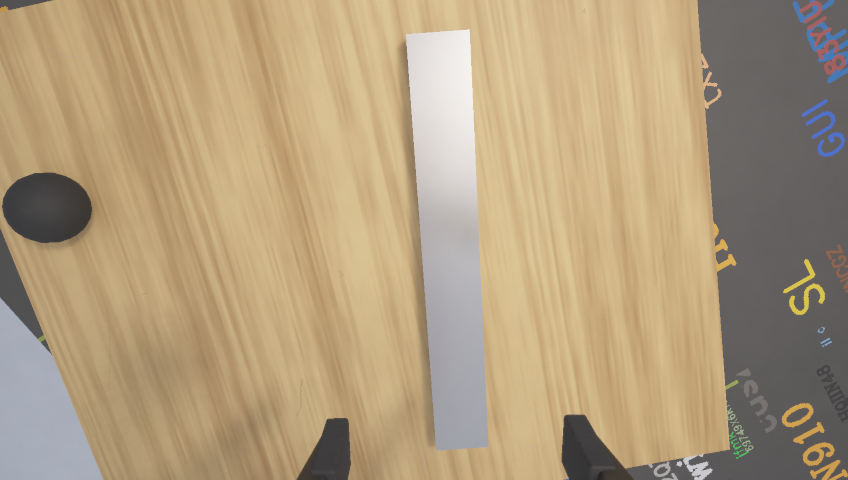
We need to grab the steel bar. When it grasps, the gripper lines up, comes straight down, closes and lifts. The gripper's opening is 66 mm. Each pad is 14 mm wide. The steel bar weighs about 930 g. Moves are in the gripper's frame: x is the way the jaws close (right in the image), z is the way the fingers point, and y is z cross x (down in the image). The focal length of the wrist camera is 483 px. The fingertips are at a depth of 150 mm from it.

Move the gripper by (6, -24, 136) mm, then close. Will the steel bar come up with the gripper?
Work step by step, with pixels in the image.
Open fingertips: (391, 255) and (506, 253)
Their height above the table: 10 mm
Way in: clear.
The fingers overlap it by 5 mm from their tips.
Width at the pads: 32 mm
Once gripped, the pads press on it head-on.
Weight: about 930 g
Center of mass: (450, 257), 3 mm horizontally from the middle of where it's gripped
The pads can hold that.
Answer: Yes.
